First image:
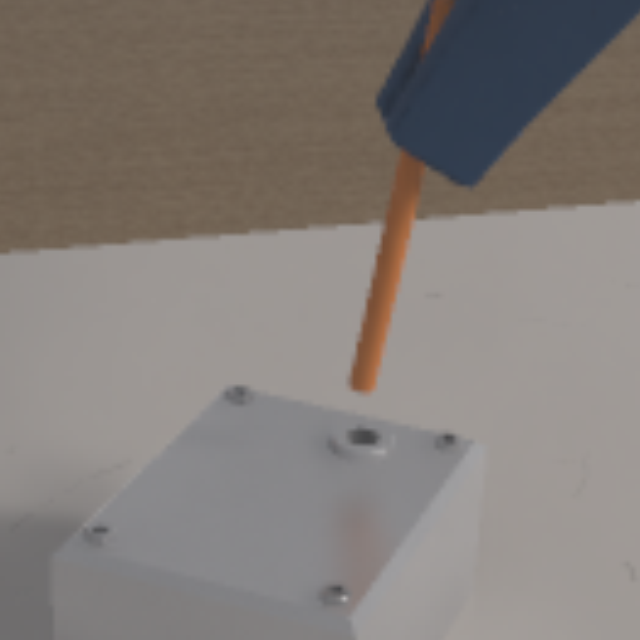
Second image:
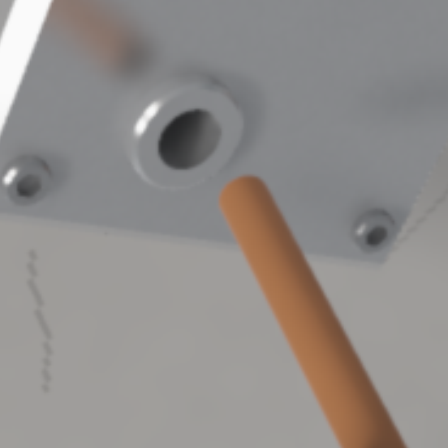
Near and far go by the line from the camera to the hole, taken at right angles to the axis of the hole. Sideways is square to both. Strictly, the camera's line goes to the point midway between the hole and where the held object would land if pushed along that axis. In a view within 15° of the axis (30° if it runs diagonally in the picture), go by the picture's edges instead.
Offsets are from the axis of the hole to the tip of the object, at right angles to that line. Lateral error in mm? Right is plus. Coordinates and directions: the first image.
-0.7 mm
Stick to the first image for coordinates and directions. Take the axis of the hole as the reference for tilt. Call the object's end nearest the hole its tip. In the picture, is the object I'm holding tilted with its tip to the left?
Yes
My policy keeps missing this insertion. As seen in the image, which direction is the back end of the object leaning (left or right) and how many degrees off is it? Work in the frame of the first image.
Right, 9 degrees
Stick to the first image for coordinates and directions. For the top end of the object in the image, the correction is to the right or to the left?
left
